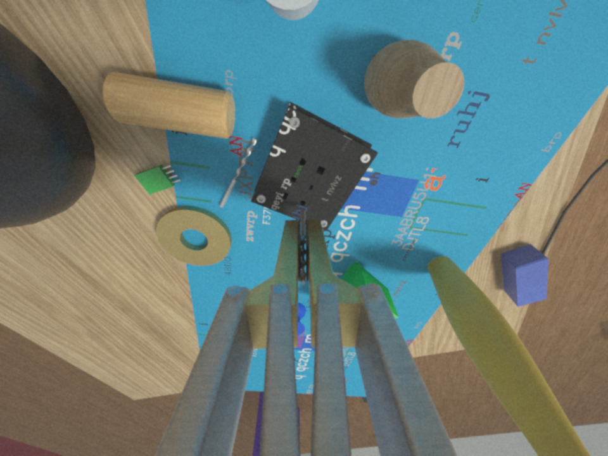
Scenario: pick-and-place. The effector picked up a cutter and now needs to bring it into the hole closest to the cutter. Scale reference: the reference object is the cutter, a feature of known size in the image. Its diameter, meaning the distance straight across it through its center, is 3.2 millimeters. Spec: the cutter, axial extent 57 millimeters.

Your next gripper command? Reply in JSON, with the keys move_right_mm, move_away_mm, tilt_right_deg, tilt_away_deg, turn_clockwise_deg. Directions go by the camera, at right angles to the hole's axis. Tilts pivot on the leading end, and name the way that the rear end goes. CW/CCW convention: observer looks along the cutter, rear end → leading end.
{"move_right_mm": -0.1, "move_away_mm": -1.9, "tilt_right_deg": 0, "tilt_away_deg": -1, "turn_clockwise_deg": 0}
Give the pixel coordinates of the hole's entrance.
[302, 203]
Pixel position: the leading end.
[302, 211]
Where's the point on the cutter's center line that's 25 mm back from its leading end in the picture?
[303, 236]
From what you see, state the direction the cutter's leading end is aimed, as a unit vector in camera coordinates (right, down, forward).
[-0.01, -0.59, 0.81]
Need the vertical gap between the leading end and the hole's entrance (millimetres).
7.7 mm
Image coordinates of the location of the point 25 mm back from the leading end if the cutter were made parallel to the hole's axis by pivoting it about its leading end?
[303, 236]
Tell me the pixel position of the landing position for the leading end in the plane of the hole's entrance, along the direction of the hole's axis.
[302, 205]
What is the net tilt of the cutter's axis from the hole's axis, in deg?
1 degree
